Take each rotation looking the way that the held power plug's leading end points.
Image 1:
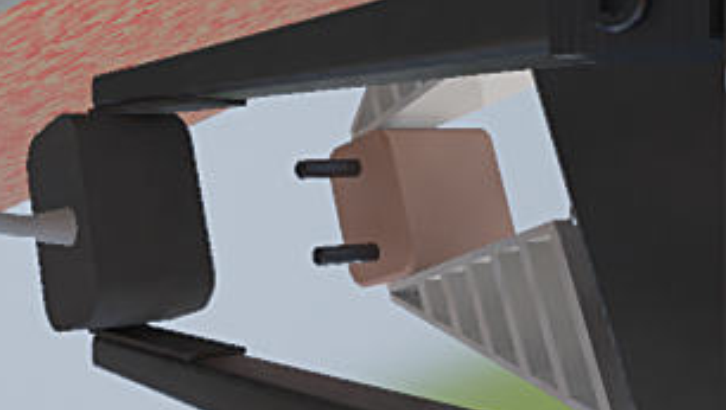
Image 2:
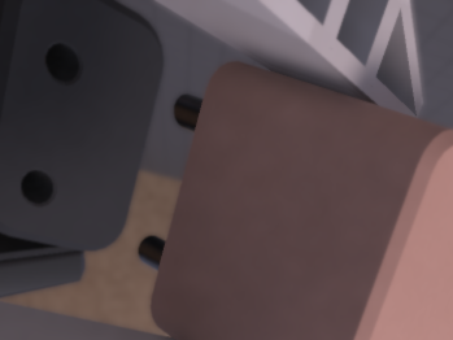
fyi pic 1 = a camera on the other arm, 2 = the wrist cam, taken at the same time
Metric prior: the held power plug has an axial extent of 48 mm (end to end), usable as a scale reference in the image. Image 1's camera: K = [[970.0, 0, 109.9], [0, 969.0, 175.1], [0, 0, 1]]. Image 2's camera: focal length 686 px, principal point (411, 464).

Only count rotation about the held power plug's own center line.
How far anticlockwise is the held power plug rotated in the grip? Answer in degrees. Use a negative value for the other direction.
2
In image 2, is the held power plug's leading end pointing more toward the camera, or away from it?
Away
